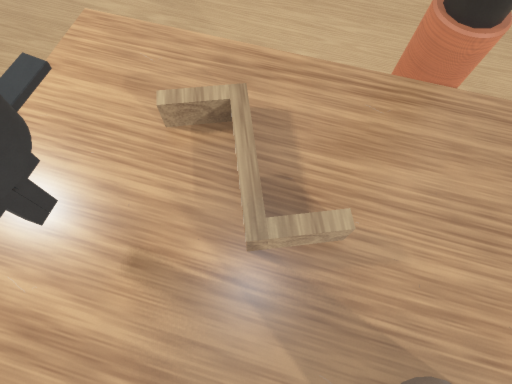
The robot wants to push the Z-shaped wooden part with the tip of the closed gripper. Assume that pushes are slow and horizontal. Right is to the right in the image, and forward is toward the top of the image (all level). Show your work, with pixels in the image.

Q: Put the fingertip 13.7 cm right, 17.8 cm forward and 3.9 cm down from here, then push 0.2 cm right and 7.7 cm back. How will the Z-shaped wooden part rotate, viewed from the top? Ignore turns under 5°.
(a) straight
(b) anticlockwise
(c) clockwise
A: Center of mass: (246, 162)
Path: (243, 65) to (244, 125)
Looking along the push, its line passes 0.1 cm right of the center of mass.
That leaves almost no lever to turn it.
Answer: a
